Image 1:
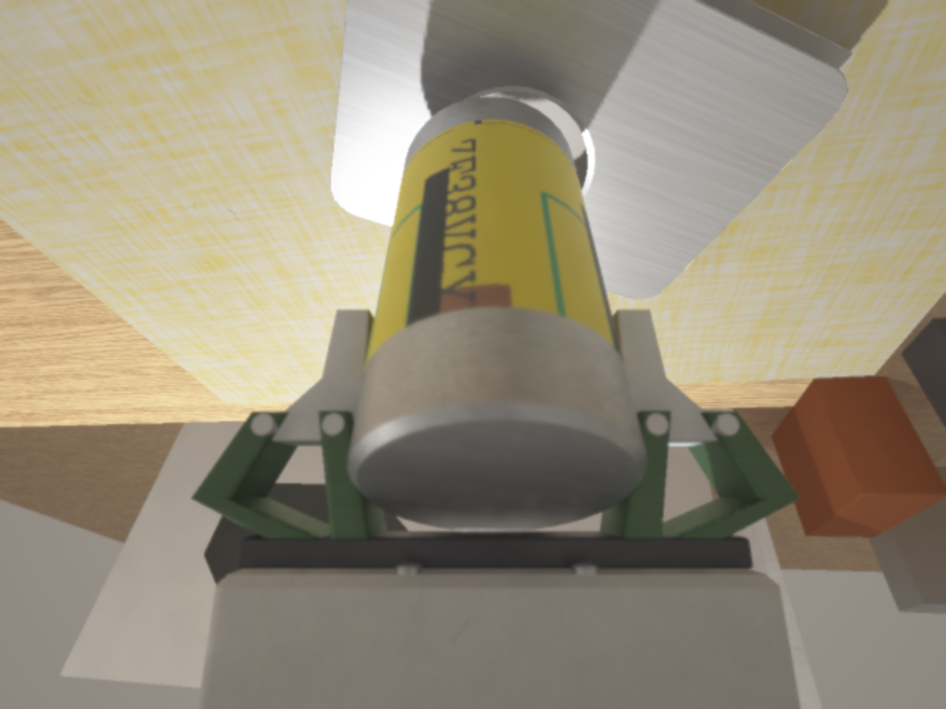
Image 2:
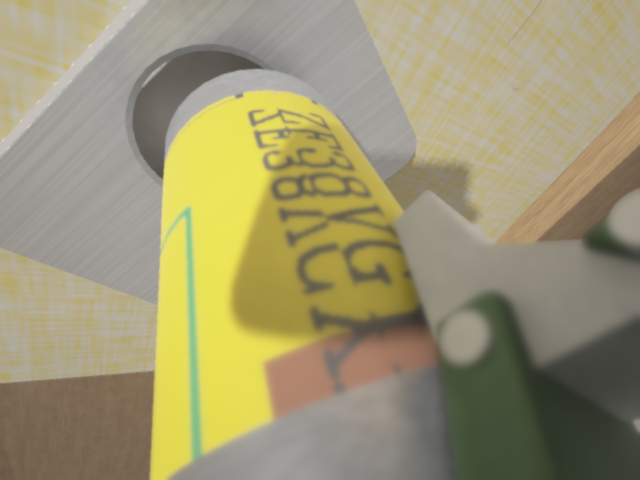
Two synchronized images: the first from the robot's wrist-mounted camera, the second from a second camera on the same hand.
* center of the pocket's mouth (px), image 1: (509, 173)
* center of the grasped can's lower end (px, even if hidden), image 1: (488, 182)
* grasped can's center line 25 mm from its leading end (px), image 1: (489, 227)
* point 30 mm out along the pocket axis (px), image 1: (507, 222)
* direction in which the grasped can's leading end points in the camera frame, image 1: [0.00, -0.78, 0.62]
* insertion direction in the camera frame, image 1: [0.07, -0.80, 0.60]
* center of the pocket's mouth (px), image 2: (222, 139)
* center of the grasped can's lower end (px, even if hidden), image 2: (259, 157)
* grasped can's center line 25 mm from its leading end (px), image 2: (273, 203)
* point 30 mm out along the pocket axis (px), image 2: (231, 181)
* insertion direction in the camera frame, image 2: [-0.31, -0.66, 0.69]
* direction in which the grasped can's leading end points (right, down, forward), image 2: [-0.30, -0.71, 0.64]
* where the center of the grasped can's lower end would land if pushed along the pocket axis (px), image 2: (250, 133)
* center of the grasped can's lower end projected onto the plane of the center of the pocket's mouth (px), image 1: (490, 152)

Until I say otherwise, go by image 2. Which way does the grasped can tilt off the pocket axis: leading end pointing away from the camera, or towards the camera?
towards

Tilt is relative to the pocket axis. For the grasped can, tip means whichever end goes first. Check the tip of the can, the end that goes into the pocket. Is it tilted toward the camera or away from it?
Toward the camera

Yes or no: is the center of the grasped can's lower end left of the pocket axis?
no

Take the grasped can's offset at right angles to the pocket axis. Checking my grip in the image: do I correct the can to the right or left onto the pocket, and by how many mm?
Left, 10.9 mm
